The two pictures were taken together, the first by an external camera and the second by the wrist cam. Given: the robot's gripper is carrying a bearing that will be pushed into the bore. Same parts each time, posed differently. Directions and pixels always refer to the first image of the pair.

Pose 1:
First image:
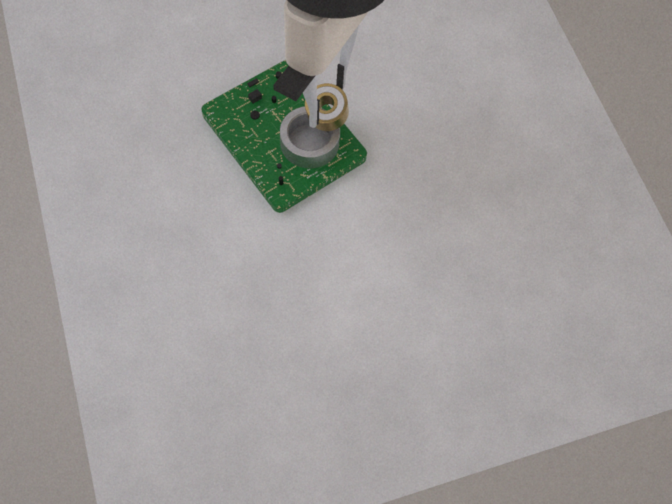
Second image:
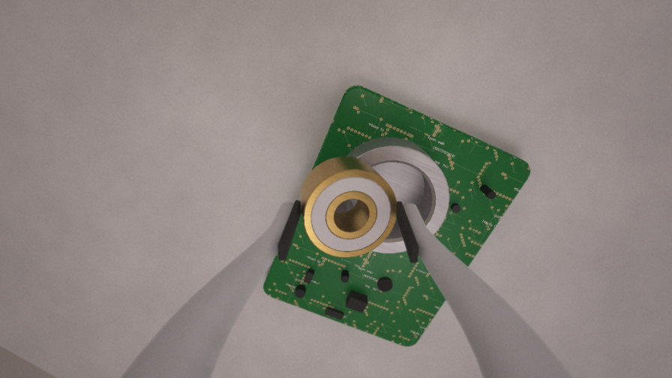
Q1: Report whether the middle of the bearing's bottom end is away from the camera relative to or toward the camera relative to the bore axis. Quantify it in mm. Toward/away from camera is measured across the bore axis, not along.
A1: 14.1 mm away
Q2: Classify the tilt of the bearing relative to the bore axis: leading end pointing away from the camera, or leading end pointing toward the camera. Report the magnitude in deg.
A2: 10.9° away
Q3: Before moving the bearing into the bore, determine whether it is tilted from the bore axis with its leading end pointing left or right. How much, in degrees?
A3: 6.5° right
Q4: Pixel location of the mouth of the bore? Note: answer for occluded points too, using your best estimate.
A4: (309, 131)

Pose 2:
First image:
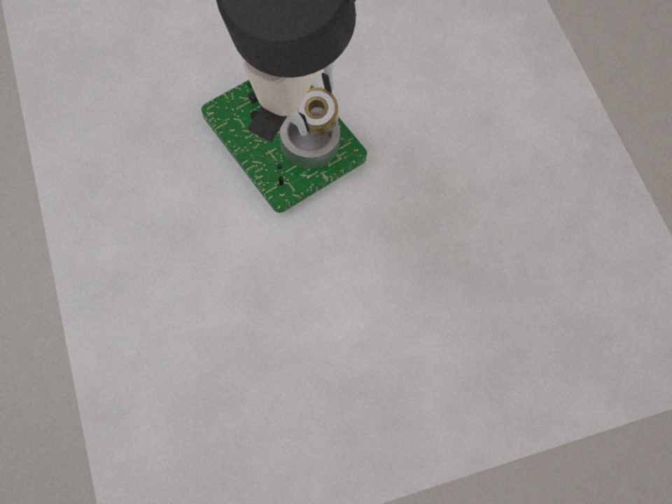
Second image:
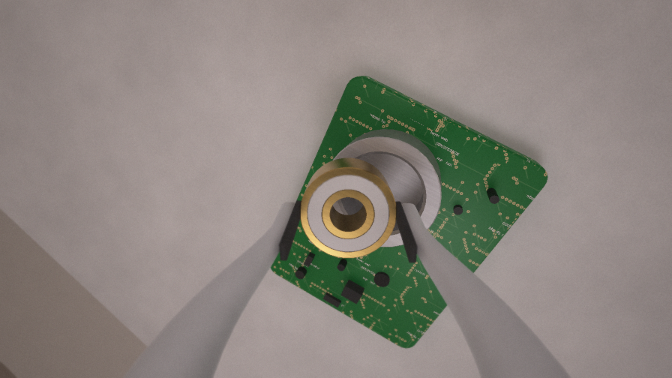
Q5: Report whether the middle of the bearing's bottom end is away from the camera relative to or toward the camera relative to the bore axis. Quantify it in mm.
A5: 9.1 mm away
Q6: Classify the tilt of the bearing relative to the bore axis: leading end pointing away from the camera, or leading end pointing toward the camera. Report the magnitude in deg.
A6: 14.7° away
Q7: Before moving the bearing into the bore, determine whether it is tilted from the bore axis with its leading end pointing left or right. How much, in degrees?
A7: 3.4° right
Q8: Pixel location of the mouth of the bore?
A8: (309, 131)

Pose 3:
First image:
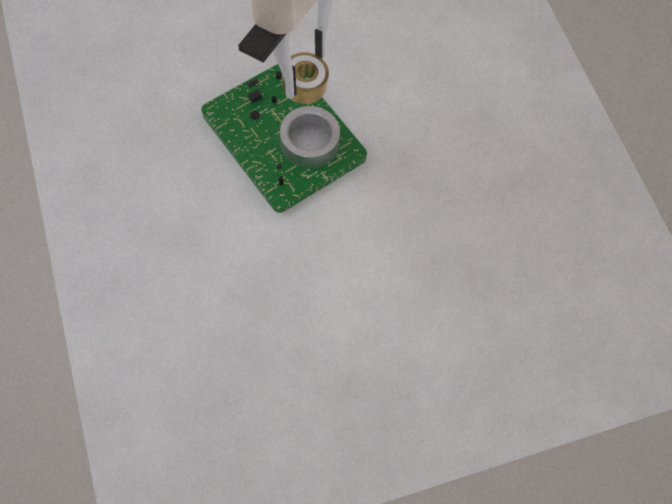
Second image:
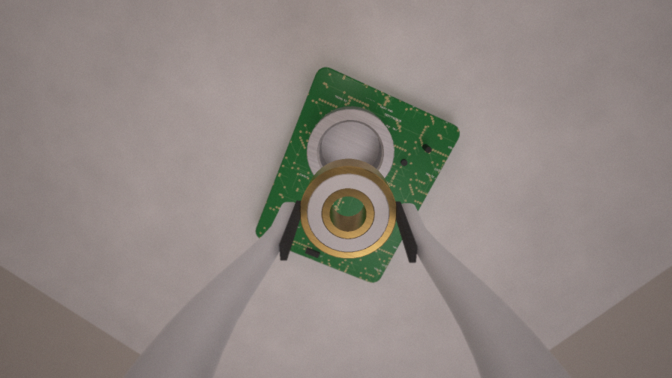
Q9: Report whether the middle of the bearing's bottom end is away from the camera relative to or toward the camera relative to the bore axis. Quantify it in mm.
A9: 3.9 mm away
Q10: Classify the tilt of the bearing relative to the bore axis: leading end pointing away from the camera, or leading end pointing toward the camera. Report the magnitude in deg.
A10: 2.4° away
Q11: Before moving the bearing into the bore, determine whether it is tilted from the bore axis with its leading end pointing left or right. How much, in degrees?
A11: 4.0° left
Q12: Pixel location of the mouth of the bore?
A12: (309, 131)

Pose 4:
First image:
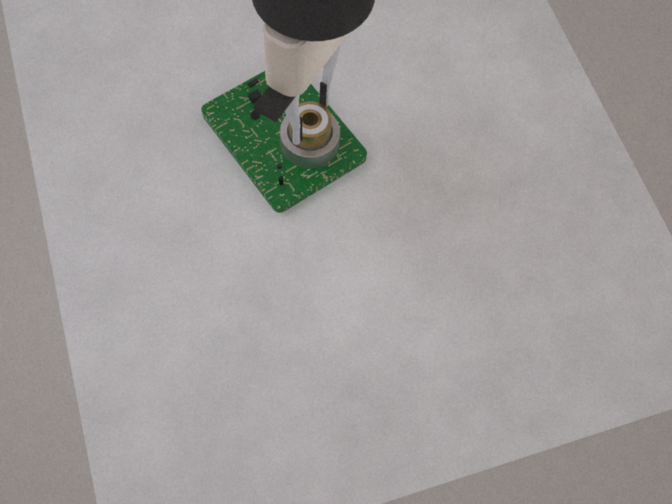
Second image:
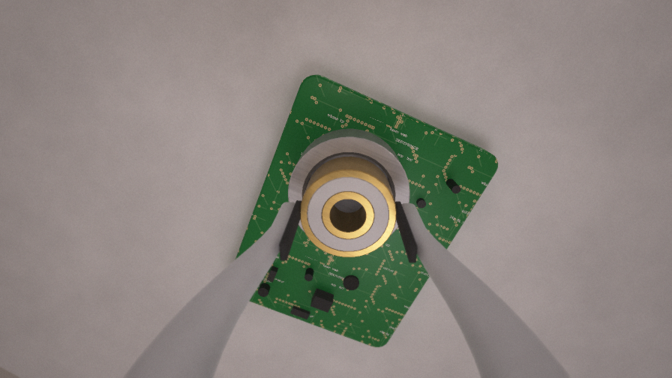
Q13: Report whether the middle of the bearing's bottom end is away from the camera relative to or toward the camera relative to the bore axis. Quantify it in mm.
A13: 0.0 mm
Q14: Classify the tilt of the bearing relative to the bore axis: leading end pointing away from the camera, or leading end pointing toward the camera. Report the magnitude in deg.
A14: 0.5° toward
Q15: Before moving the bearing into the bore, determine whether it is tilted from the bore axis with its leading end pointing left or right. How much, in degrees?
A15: 0.0°
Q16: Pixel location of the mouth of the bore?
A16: (309, 131)

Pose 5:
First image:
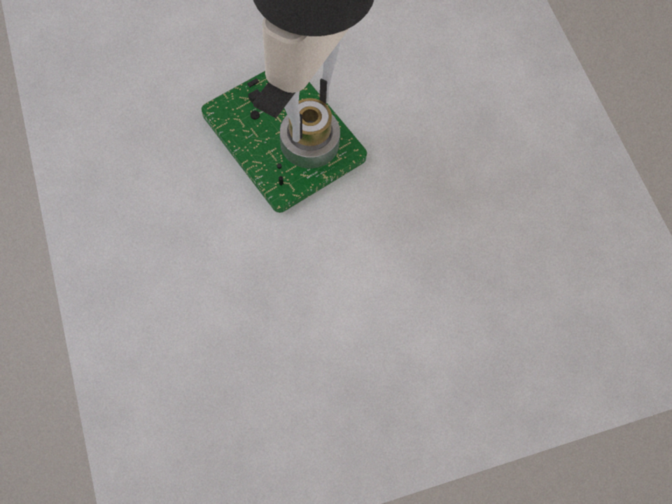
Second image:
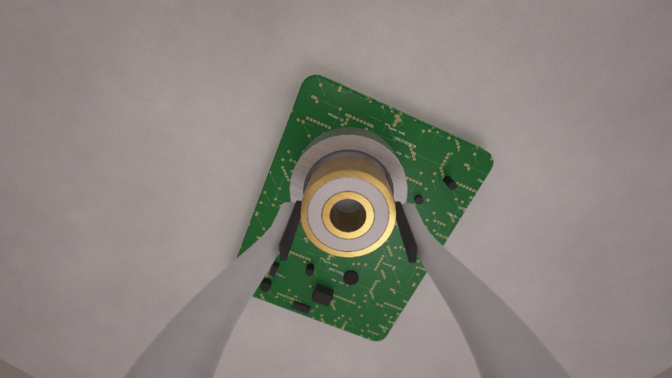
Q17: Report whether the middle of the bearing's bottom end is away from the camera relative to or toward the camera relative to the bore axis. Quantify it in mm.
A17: 0.0 mm
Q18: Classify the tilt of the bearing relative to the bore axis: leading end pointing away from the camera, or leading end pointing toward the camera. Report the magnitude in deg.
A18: 0.0°
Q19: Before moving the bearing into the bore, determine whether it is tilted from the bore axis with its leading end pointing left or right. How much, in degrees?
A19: 0.0°
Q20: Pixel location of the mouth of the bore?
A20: (309, 131)

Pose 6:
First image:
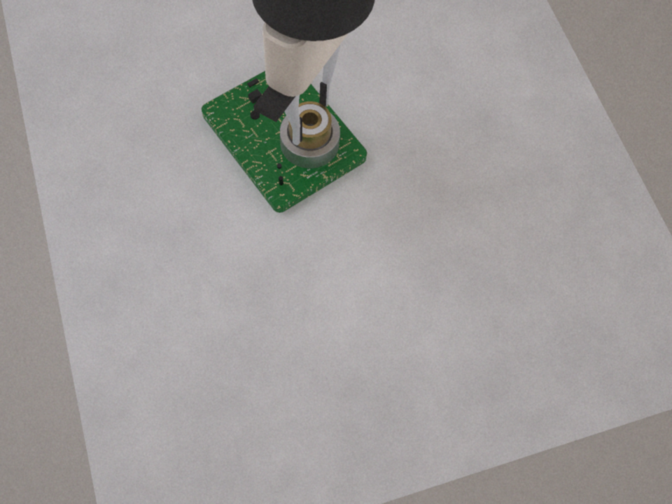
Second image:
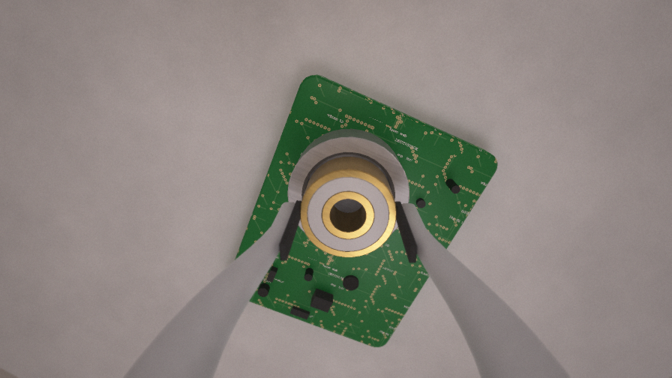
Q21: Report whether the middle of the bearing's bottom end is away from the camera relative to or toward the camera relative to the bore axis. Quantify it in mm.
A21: 0.0 mm
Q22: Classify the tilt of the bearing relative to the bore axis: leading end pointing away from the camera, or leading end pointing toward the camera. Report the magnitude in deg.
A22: 0.0°
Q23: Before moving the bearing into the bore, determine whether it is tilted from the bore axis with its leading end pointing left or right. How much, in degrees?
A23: 0.0°
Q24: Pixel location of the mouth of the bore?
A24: (309, 131)
